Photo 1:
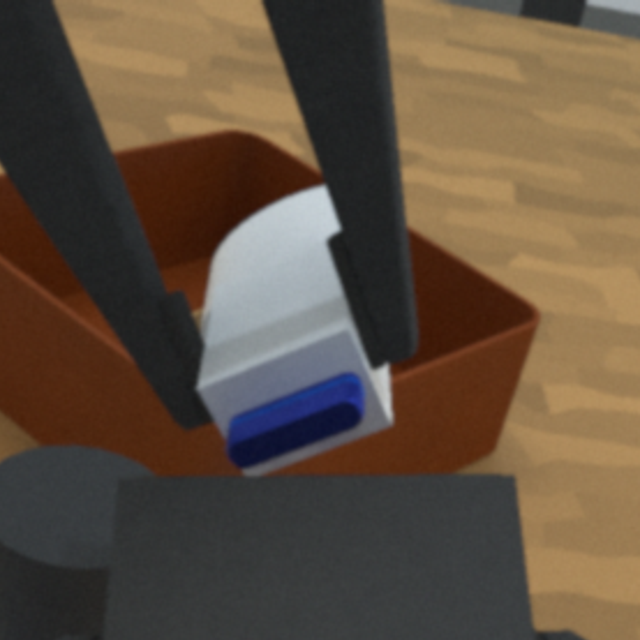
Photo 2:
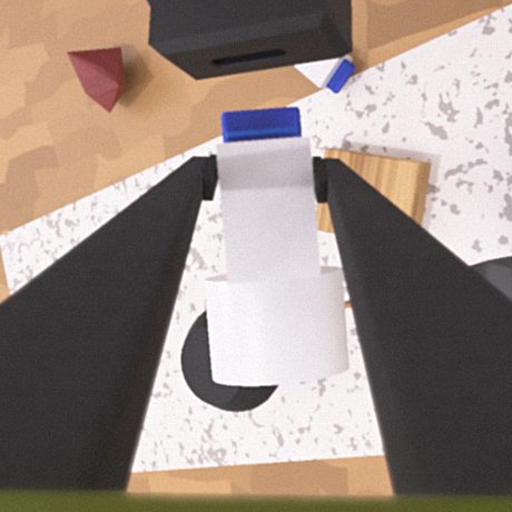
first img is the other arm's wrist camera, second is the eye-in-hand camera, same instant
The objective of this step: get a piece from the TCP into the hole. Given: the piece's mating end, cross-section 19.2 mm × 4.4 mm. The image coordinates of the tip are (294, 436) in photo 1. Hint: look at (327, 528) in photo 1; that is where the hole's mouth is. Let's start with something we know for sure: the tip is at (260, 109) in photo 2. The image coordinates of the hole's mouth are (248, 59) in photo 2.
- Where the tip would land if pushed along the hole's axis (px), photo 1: (294, 521)
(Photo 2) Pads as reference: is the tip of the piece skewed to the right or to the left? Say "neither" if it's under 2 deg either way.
Left
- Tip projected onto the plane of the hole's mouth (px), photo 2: (261, 54)
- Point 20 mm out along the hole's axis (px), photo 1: (325, 410)
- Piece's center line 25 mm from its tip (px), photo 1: (298, 347)
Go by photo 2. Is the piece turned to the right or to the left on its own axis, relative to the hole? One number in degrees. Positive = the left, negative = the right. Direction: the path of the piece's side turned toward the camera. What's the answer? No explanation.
-23
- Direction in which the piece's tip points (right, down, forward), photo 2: [-0.08, -1.00, -0.05]
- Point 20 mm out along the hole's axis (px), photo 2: (246, 135)
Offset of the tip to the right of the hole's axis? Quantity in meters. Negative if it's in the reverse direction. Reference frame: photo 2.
0.0032
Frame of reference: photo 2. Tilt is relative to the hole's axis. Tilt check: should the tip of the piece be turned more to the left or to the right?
right
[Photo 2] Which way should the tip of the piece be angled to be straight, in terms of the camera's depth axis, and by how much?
Away from the camera, 16°
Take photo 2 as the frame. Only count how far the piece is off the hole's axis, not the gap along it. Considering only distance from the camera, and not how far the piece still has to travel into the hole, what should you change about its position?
Move it farther from the camera
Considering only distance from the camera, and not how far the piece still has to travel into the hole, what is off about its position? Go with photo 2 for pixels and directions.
It is too close to the camera
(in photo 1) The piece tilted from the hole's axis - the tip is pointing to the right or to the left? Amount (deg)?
1 deg left
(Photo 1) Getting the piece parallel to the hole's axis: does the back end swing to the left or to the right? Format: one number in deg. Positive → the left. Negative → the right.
1
